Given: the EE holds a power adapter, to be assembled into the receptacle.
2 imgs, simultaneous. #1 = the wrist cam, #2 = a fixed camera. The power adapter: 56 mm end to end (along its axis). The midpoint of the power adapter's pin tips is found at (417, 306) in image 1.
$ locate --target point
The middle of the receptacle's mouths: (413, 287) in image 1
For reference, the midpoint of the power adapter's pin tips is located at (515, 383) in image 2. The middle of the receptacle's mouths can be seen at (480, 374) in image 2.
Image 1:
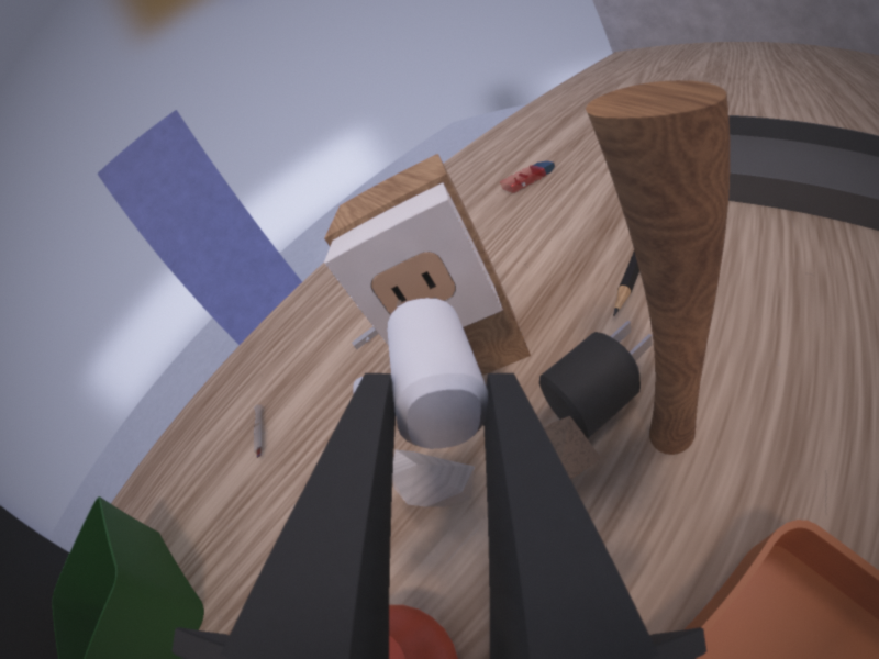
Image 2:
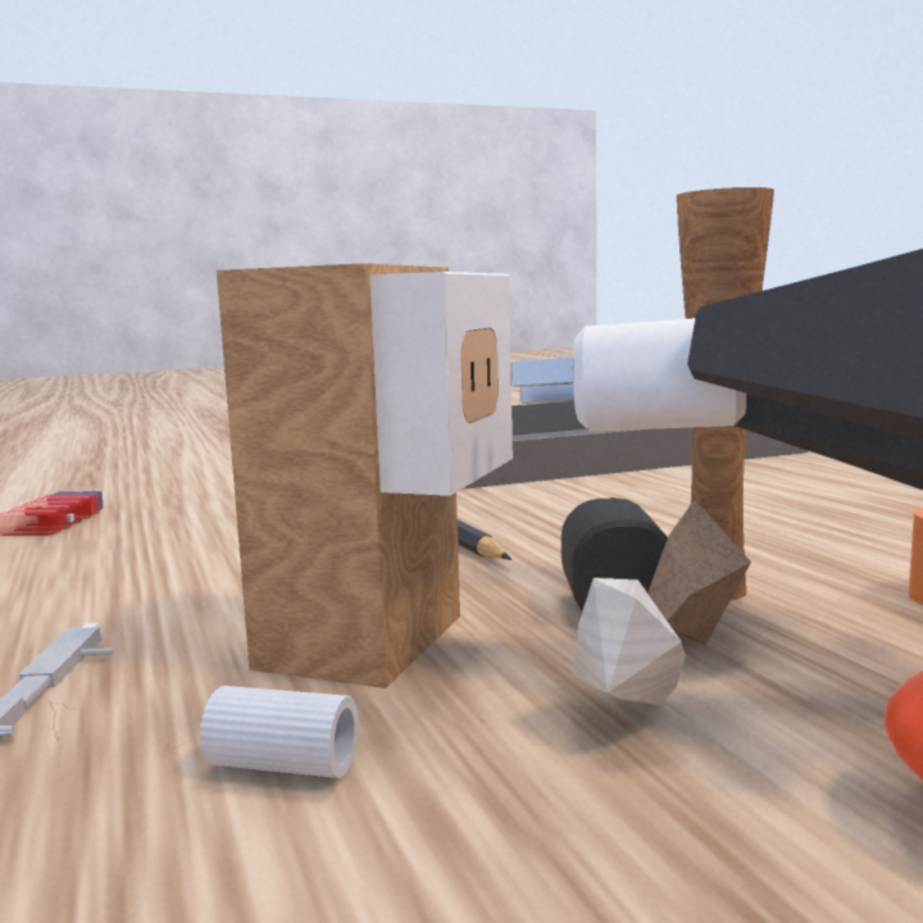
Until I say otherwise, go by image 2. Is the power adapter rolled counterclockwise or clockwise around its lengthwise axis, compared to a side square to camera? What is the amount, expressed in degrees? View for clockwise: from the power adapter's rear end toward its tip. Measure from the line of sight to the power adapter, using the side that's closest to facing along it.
21° clockwise
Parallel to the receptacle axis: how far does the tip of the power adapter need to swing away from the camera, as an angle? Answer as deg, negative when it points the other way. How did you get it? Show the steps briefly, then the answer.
Tip at (515, 383)
30 mm back along its center line: (635, 376)
If it were straight, that would be at (633, 383)
The difference has a component of 2.4 px away from the camera
At about 0.69 px/mm, that's 2.4 / 0.69 = 3.5 mm
Its rear end leans asin(3.5 / 30) = 7° that way, so its tip points towards the camera
So: 7
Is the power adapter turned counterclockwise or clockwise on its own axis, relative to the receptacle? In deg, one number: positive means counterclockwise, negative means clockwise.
-26
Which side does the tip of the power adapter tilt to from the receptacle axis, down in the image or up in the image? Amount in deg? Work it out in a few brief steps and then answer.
Tip at (515, 383)
30 mm back along its center line: (635, 376)
If it were straight, that would be at (633, 383)
The difference has a component of 7.1 px up in the image
At about 4.1 px/mm, that's 7.1 / 4.1 = 1.7 mm
Its rear end leans asin(1.7 / 30) = 3° that way, so its tip points down in the image
So: 3° down
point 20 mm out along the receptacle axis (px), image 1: (415, 319)
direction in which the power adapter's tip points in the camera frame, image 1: [-0.16, -0.54, 0.82]
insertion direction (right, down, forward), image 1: [-0.08, -0.62, 0.78]
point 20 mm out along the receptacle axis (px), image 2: (556, 374)
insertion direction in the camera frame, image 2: [-0.94, -0.04, 0.35]
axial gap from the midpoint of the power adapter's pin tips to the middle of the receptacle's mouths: 9.4 mm
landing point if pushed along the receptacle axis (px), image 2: (481, 383)
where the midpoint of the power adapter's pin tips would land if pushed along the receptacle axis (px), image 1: (416, 291)
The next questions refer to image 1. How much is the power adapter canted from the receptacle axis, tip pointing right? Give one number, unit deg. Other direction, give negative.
-5
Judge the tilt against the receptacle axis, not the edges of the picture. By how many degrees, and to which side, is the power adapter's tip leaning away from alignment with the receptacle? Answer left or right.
5 degrees, left
